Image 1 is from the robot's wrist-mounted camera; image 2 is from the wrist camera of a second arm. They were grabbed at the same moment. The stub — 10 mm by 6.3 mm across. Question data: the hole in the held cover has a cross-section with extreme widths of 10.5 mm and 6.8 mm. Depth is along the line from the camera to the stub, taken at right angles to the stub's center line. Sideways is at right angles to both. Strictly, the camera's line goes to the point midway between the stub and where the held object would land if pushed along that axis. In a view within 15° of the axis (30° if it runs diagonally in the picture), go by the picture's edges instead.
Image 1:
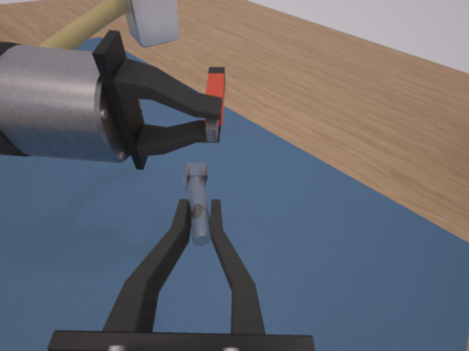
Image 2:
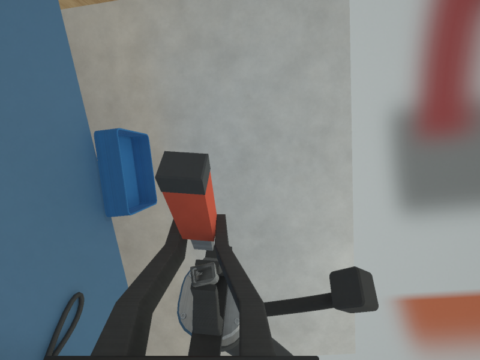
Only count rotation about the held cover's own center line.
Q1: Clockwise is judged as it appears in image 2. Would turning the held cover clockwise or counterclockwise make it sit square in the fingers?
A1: clockwise
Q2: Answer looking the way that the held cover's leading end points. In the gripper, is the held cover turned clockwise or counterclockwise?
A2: clockwise
